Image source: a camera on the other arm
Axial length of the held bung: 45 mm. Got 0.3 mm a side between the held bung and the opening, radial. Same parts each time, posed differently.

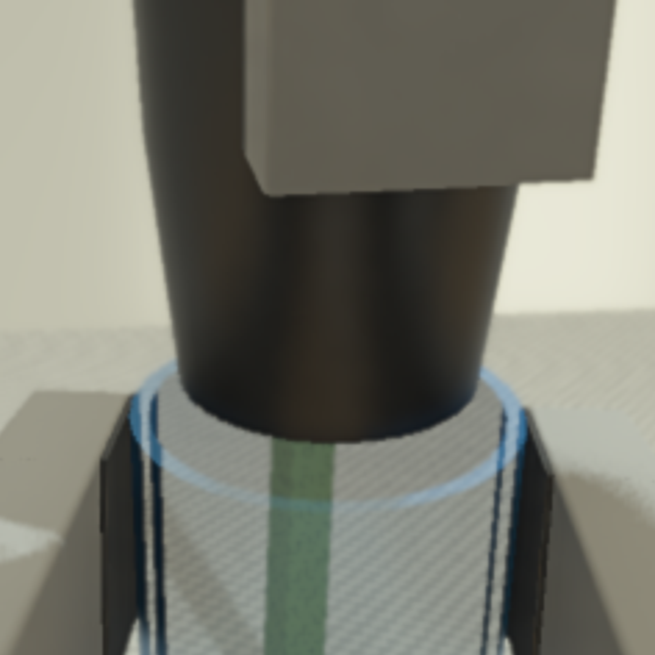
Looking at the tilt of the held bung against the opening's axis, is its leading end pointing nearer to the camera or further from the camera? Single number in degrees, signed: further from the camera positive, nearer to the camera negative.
0
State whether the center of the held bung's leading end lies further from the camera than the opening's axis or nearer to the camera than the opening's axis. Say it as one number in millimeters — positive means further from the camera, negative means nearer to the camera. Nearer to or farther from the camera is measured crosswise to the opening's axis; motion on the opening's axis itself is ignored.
0.0
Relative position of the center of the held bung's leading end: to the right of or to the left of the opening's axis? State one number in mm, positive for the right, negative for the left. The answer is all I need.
-0.1
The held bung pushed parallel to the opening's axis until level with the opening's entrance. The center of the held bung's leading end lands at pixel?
[327, 409]

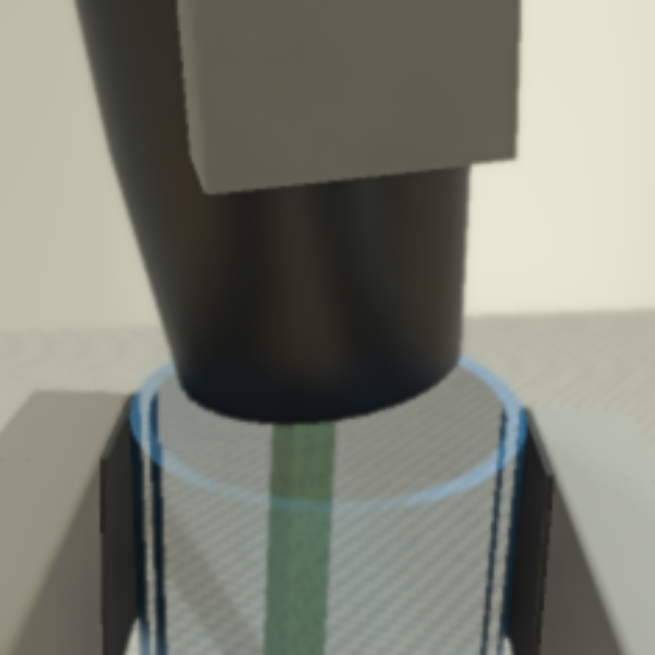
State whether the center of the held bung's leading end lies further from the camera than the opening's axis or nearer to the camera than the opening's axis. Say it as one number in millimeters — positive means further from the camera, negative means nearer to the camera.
6.2
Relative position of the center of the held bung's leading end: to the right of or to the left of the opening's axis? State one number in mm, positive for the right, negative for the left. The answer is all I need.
-0.9
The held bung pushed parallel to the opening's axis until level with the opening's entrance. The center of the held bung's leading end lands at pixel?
[318, 379]

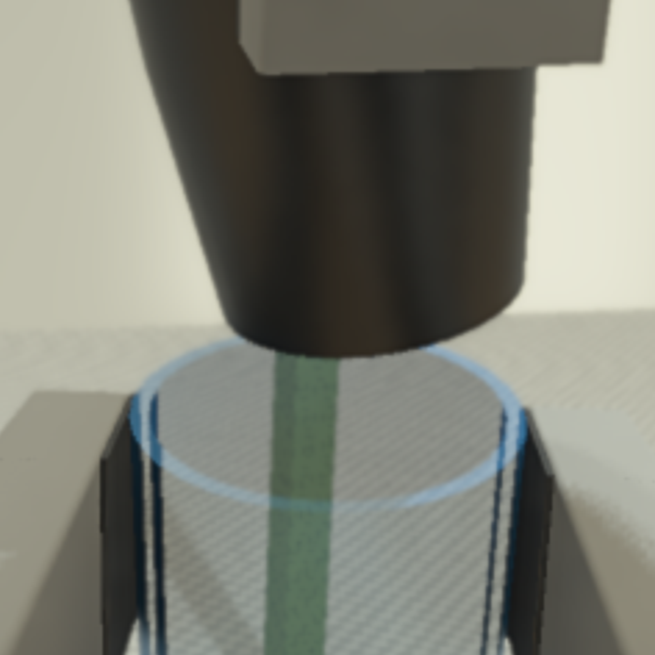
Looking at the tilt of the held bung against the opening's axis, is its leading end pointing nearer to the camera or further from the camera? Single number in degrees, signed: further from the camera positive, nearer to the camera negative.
3
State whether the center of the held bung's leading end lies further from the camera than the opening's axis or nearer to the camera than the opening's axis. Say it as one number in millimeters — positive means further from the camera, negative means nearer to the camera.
0.8
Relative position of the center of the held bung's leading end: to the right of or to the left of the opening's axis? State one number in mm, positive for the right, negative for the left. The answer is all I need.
3.5
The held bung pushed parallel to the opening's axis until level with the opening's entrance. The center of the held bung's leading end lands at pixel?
[366, 406]

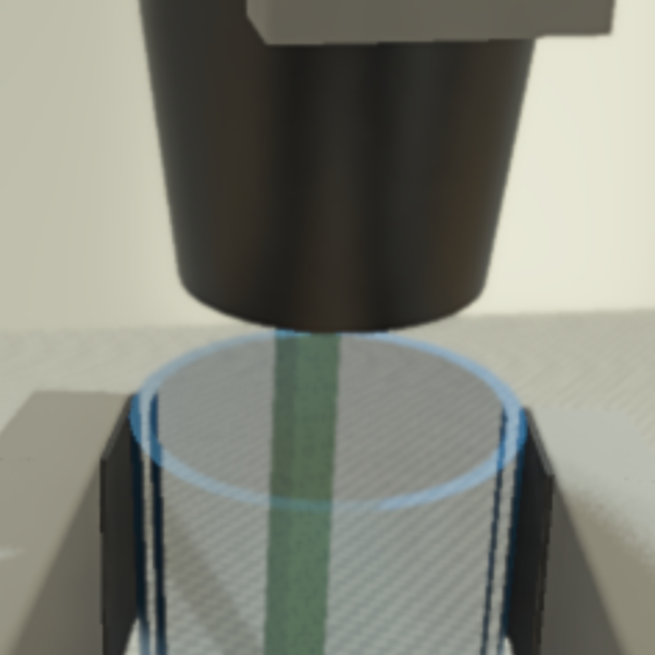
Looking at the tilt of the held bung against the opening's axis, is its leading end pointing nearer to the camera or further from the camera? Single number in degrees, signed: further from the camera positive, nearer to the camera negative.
0
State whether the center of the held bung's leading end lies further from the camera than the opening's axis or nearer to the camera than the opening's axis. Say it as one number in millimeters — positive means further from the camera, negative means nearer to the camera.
0.0
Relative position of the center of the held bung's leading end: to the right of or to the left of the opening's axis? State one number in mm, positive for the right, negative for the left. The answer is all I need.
0.0
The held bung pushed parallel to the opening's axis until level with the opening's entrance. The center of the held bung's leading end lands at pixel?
[328, 409]

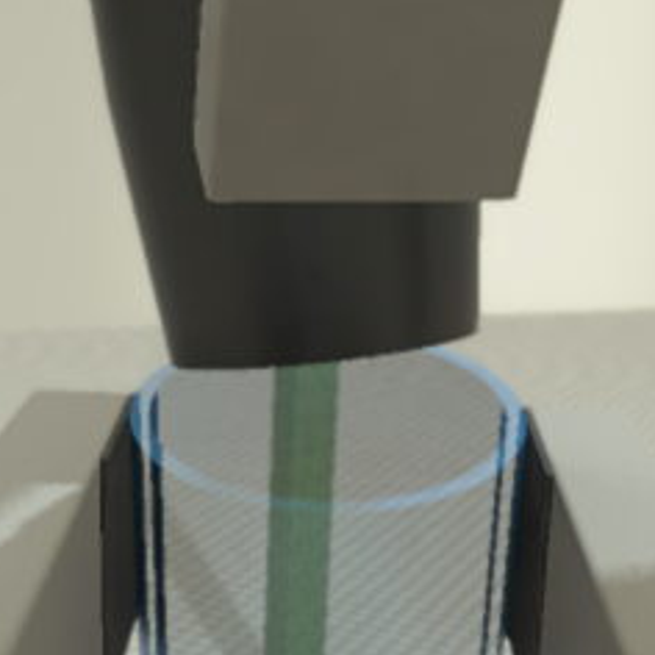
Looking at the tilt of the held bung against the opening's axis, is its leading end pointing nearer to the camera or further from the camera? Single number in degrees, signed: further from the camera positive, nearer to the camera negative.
-19
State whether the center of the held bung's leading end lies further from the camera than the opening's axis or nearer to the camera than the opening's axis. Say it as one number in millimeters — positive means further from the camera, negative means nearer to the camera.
-3.0
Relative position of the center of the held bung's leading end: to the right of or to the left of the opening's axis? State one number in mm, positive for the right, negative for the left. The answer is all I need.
-0.5
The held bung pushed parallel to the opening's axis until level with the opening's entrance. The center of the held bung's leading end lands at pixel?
[322, 424]
